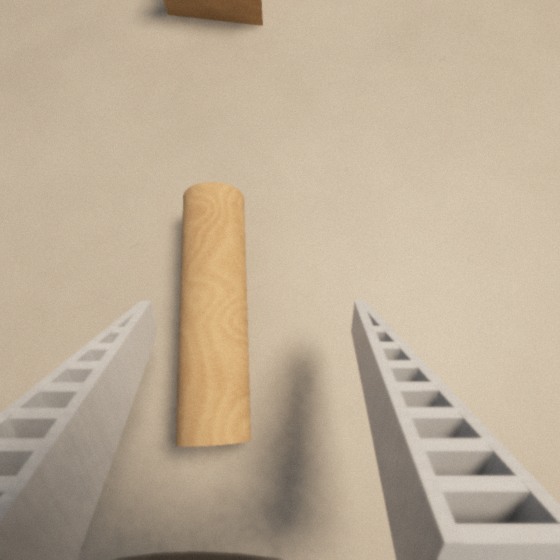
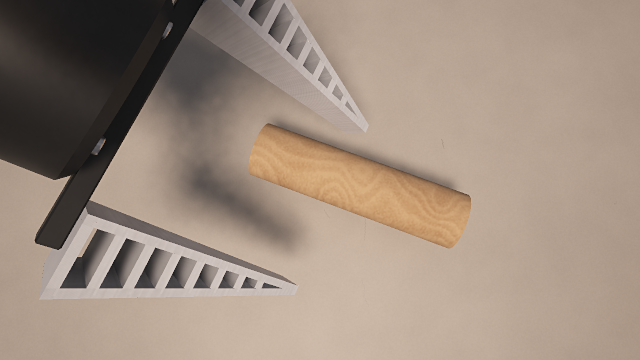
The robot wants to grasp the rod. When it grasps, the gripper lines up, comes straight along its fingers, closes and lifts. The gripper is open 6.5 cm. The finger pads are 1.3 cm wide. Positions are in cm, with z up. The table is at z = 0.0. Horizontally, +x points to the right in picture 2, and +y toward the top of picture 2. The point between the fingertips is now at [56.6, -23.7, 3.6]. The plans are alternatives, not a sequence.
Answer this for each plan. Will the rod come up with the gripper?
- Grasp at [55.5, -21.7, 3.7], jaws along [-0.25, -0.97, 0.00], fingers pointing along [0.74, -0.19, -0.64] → No.
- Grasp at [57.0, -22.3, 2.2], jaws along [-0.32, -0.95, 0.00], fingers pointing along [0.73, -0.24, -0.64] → Yes.
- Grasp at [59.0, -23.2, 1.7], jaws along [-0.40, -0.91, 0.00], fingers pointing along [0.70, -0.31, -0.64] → Yes.
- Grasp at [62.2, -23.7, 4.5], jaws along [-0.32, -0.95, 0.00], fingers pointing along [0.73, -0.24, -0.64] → No.
